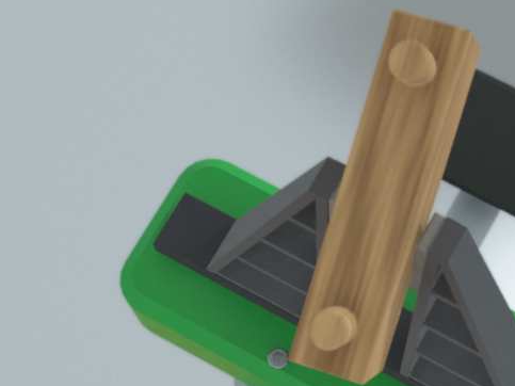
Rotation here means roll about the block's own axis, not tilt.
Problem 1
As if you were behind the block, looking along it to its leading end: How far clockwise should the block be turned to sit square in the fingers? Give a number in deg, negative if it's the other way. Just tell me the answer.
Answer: -10.1
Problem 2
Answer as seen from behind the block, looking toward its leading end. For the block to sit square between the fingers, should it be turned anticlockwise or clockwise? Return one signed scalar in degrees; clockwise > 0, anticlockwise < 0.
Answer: -10.1
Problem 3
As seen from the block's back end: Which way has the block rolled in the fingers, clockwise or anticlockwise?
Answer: clockwise
